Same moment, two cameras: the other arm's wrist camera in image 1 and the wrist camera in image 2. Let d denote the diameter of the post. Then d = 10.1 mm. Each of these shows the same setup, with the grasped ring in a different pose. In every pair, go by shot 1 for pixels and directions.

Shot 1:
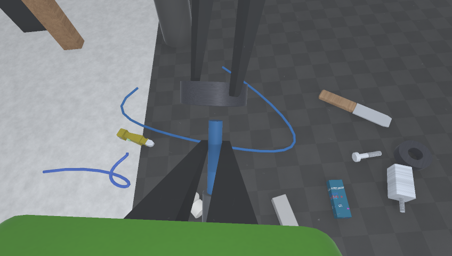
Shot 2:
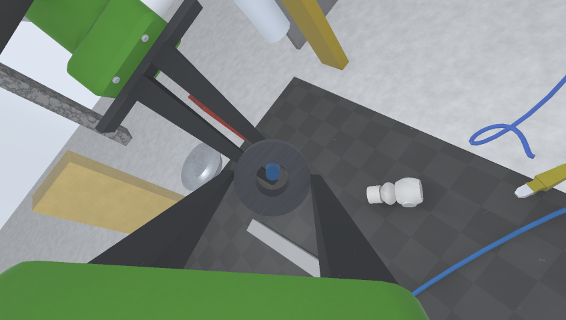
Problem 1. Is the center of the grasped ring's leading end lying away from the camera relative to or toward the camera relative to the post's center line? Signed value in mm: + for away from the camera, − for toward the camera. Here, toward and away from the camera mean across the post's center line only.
-1.4
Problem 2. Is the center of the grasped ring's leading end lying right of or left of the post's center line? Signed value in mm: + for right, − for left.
-1.8
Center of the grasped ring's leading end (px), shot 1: (213, 104)
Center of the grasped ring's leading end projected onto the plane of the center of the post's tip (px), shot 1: (213, 120)

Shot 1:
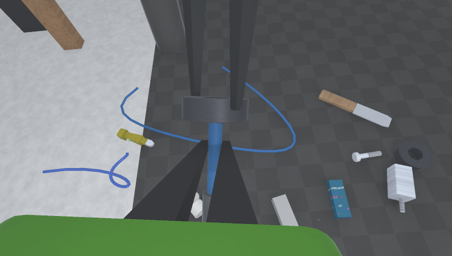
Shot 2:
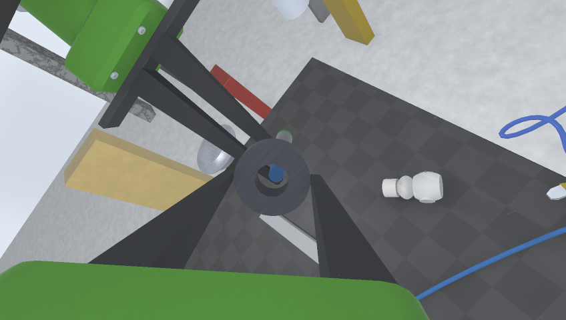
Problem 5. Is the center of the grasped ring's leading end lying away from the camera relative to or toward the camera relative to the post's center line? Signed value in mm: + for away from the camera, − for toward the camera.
-2.2
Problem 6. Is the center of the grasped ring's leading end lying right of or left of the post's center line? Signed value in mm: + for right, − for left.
-0.5
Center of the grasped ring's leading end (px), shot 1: (215, 118)
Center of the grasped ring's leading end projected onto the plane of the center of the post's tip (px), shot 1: (215, 120)

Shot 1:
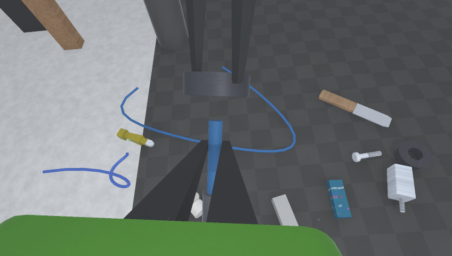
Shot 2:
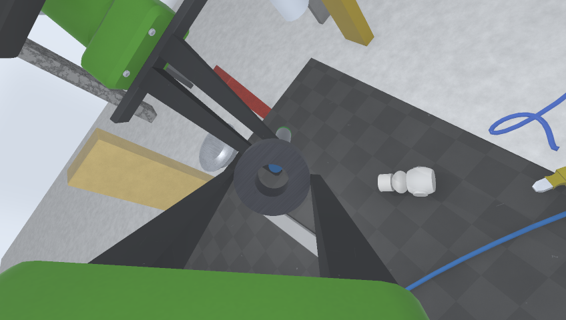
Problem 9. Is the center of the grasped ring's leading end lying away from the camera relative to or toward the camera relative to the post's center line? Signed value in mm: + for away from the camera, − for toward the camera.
0.0
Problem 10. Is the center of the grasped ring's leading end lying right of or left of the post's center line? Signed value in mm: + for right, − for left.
0.0
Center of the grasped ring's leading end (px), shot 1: (216, 95)
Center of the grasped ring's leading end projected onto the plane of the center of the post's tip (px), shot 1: (215, 120)

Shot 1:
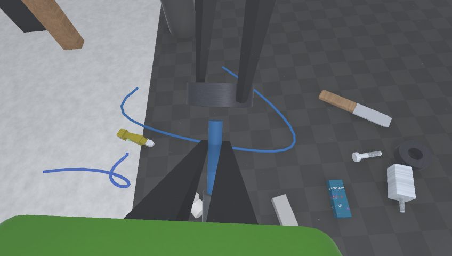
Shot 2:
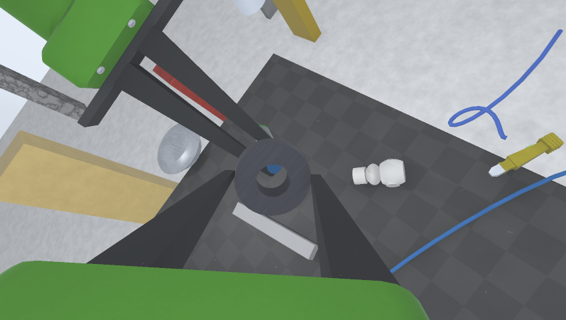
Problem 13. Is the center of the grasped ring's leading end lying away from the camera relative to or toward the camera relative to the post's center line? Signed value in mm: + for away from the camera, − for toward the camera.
-2.1
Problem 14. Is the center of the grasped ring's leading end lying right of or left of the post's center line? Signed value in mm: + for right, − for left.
2.6
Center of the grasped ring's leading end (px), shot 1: (219, 105)
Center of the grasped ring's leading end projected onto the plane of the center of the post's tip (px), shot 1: (219, 121)

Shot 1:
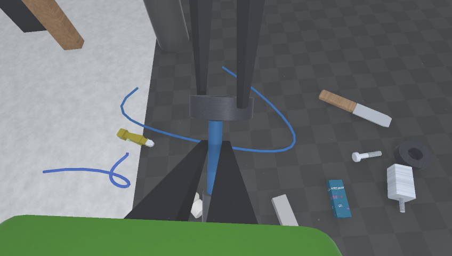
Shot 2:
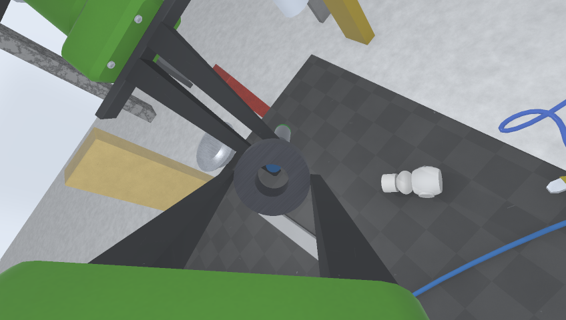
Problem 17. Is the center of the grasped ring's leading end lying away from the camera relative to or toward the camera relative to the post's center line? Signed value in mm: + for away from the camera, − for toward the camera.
3.1
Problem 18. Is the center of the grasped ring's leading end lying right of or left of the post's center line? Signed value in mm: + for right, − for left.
3.8
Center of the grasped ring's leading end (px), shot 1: (221, 116)
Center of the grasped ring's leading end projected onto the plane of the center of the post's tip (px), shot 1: (220, 120)
